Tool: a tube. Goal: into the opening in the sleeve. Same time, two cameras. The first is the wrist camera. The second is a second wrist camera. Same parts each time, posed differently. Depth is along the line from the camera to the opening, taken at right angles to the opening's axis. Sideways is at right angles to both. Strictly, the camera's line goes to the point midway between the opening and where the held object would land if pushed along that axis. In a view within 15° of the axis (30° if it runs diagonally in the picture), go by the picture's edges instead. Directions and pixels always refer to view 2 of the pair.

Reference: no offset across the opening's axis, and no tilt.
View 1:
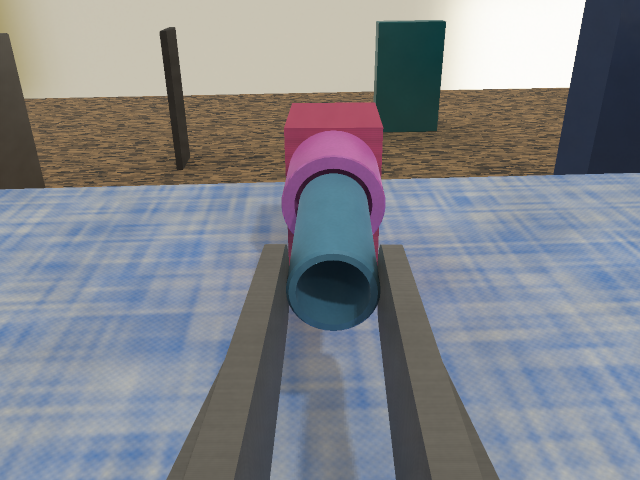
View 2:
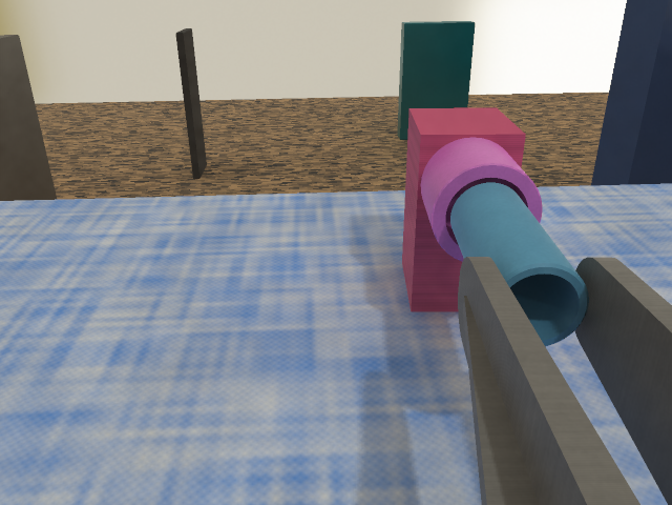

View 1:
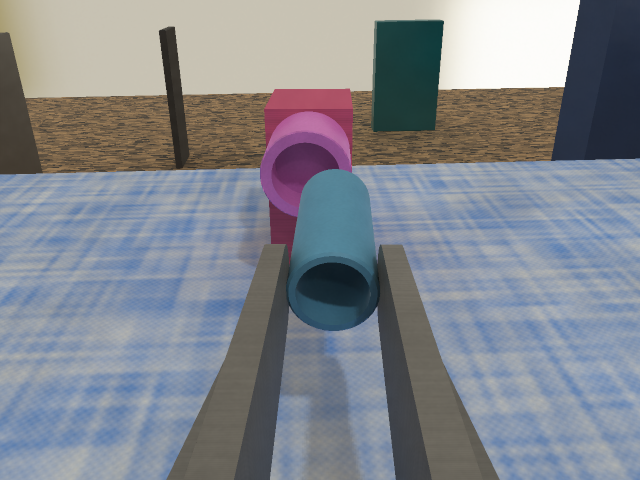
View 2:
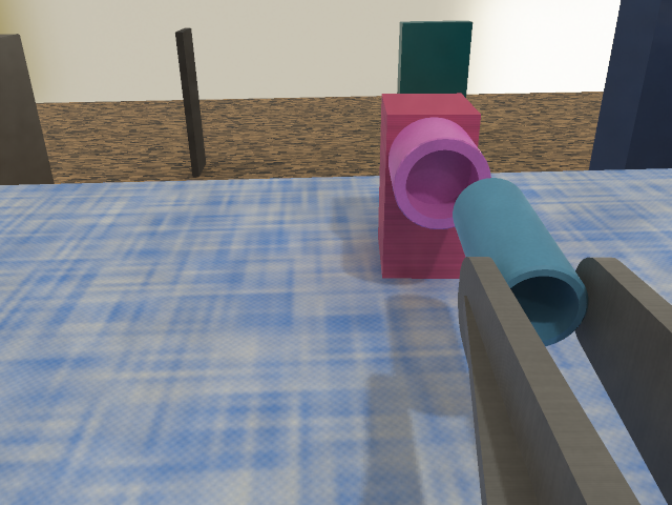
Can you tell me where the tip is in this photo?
(489, 212)
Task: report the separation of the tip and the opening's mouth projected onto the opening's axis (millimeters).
22.3 mm

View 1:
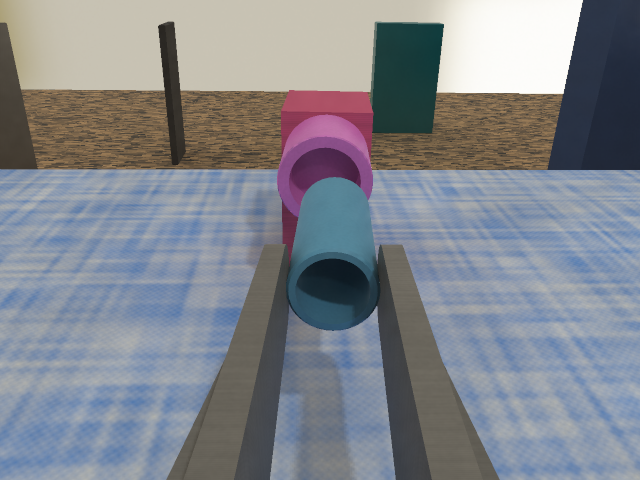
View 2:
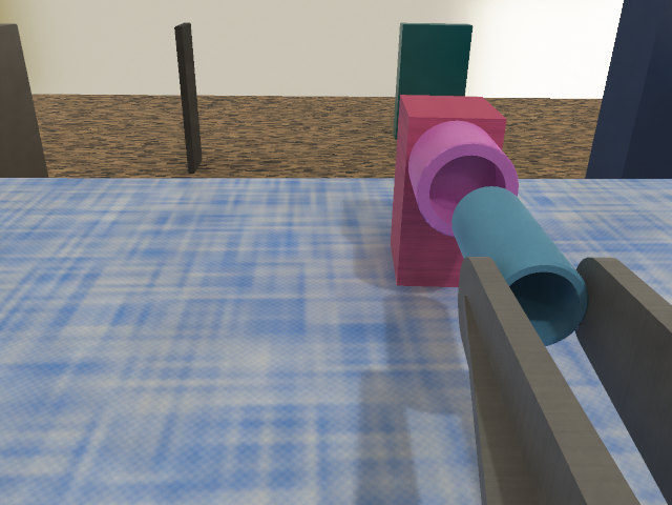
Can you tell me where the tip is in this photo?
(488, 221)
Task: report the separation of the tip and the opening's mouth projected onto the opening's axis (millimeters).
15.0 mm
